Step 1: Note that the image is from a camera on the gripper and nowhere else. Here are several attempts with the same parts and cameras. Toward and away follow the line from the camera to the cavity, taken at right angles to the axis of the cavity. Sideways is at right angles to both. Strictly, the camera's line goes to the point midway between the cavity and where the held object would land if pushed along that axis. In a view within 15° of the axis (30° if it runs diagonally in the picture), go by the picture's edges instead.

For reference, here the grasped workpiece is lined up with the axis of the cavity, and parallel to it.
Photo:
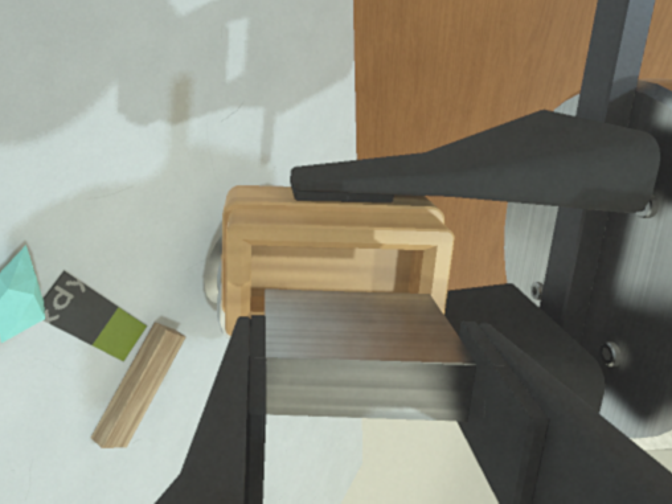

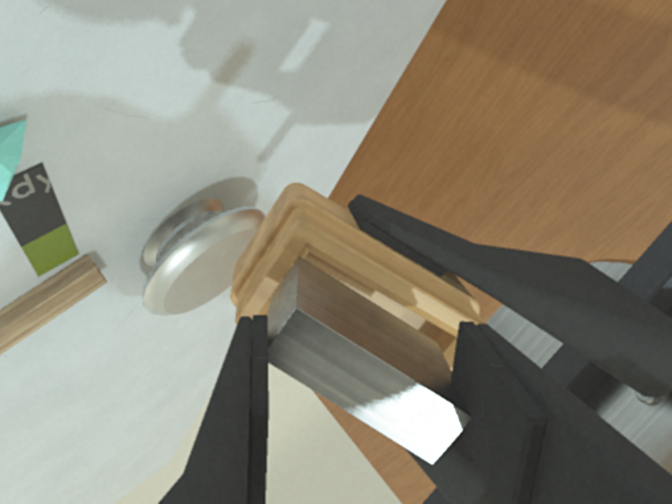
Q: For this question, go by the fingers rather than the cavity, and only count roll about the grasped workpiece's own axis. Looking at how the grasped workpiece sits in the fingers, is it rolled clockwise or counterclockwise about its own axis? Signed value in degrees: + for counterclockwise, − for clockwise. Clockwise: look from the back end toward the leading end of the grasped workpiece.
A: -30
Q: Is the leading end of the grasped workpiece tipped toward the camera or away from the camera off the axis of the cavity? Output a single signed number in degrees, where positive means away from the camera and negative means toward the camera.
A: 5
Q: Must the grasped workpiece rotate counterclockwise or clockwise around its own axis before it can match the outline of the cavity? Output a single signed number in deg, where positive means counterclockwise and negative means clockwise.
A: 0
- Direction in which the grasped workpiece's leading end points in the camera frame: [0.11, -0.21, 0.97]

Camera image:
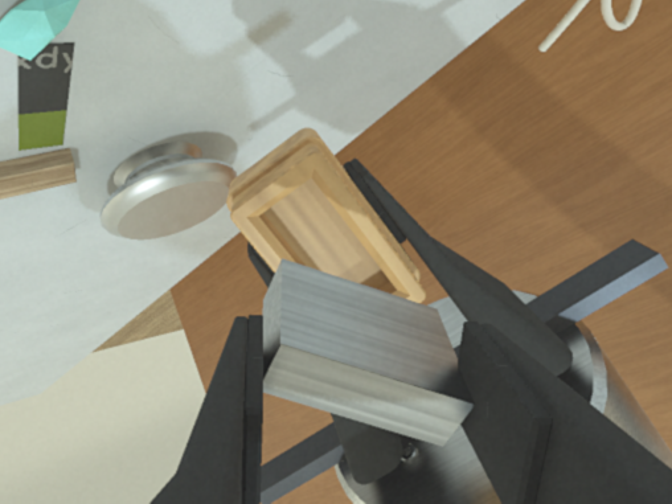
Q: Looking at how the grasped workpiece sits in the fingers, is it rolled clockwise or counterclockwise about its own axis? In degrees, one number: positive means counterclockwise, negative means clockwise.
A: -18
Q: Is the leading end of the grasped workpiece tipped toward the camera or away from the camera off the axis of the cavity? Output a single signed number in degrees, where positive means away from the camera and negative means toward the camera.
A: -9
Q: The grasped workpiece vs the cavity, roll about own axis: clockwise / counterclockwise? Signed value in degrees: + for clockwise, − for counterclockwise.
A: -33
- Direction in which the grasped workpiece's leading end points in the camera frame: [0.06, -0.43, 0.90]

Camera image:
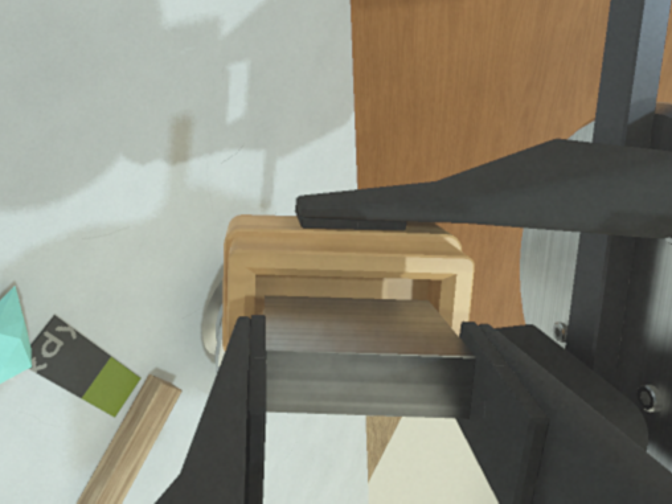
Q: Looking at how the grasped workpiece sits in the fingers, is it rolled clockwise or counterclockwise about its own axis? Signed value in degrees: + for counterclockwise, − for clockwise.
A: 0
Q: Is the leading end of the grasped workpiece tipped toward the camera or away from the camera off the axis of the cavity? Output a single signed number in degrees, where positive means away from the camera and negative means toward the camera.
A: 0
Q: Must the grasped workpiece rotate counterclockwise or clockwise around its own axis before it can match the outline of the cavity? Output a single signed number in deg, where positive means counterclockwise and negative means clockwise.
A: 0
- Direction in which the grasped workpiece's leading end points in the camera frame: [0.02, -0.16, 0.99]

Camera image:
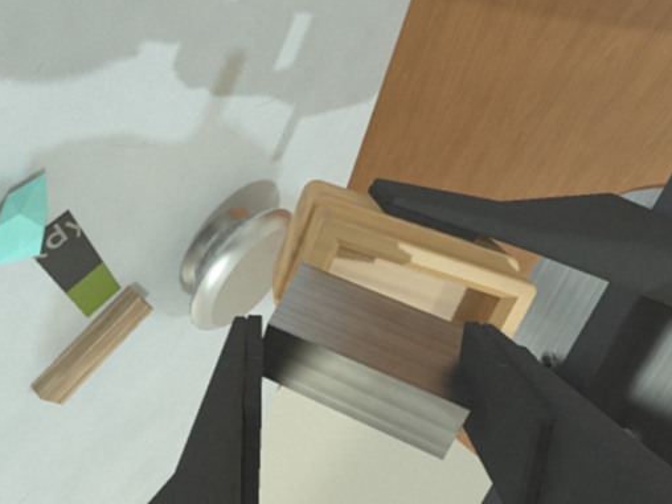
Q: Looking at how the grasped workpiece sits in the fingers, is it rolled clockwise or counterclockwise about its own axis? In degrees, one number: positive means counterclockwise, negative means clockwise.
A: -14
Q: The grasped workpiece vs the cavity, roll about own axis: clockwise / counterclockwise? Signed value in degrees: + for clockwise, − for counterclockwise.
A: -3
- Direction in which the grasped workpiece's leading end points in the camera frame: [0.32, -0.29, 0.90]

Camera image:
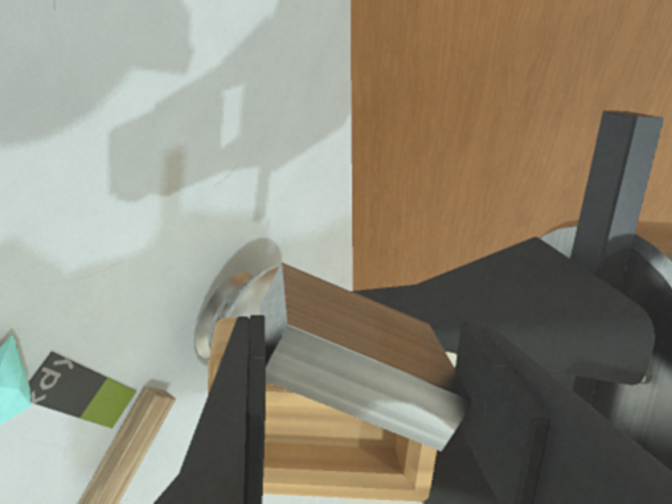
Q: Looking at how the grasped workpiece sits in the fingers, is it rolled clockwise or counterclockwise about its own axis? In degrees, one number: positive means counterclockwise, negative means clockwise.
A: -23
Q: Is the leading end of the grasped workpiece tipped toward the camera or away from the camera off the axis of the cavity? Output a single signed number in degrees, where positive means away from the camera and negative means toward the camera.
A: 0
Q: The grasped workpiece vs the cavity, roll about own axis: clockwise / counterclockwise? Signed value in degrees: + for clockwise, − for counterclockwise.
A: 22
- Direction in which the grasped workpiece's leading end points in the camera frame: [0.02, -0.27, 0.96]

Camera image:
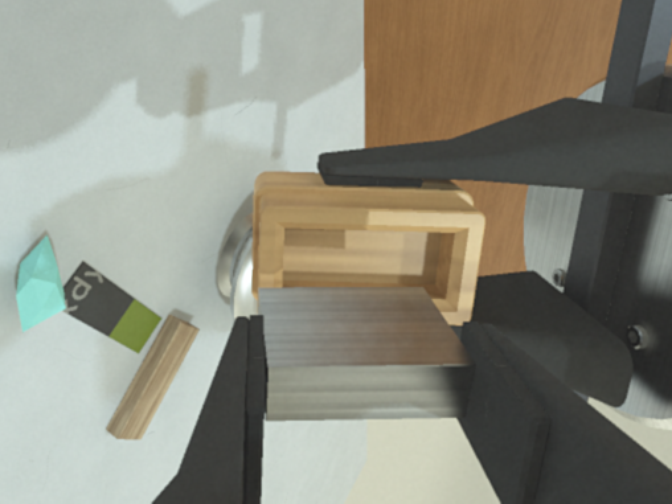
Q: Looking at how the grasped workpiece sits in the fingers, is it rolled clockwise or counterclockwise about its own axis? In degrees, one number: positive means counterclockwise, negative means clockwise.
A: 0
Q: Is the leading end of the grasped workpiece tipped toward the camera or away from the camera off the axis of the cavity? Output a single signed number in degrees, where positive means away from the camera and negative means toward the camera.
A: -6
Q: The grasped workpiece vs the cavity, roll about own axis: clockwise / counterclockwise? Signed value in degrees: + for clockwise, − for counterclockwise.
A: 0
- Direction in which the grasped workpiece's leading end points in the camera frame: [-0.05, -0.34, 0.94]

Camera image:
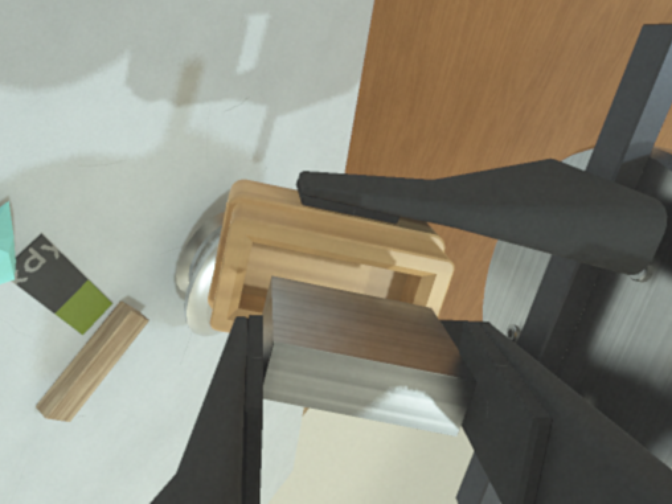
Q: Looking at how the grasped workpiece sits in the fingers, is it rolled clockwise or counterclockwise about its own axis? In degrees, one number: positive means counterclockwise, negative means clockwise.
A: -10
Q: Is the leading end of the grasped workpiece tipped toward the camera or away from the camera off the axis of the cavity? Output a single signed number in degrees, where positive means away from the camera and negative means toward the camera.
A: 0
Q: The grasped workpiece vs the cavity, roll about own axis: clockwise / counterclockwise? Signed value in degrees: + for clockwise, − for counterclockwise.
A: 0
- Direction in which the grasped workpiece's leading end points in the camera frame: [0.02, -0.27, 0.96]
